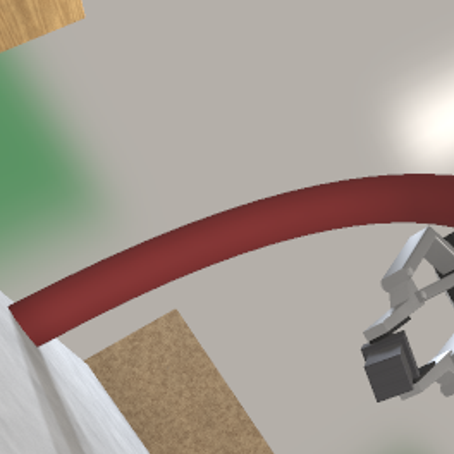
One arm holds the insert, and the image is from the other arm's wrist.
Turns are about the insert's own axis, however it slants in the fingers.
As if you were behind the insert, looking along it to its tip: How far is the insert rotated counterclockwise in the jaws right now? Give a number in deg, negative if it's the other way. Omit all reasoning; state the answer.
+10
